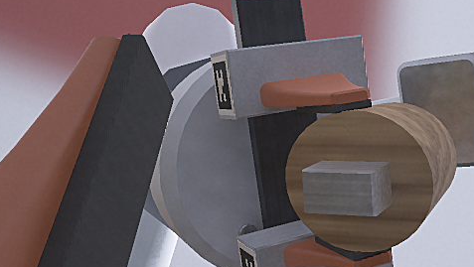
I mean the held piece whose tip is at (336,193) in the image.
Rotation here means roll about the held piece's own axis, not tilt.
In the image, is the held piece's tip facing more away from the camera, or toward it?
toward

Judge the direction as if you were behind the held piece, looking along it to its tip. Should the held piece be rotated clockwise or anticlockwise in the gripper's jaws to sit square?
clockwise

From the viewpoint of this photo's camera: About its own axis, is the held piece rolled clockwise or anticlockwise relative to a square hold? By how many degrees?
5.7° clockwise

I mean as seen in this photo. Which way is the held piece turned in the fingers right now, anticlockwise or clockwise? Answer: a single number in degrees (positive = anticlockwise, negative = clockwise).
-5.7

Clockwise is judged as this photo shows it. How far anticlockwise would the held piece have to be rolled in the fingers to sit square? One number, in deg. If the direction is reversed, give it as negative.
5.7
